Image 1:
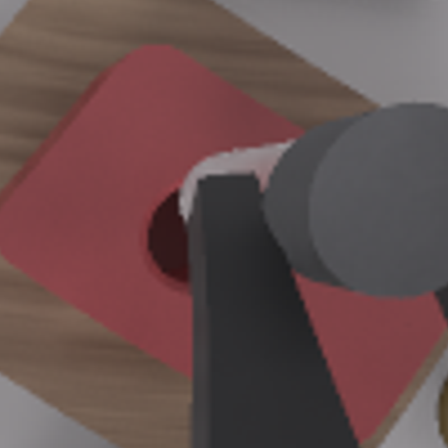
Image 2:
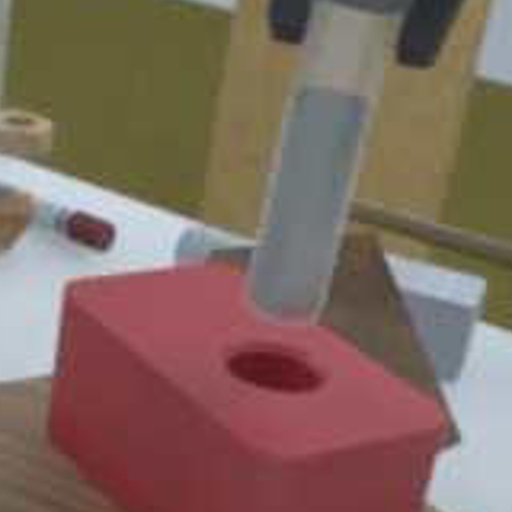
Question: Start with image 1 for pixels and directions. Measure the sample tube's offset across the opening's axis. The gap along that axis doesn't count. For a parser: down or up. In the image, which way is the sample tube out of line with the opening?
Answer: up
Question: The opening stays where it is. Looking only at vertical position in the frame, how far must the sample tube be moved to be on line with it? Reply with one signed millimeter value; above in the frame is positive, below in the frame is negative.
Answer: -5.6 mm
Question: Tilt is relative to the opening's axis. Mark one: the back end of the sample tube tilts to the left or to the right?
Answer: left
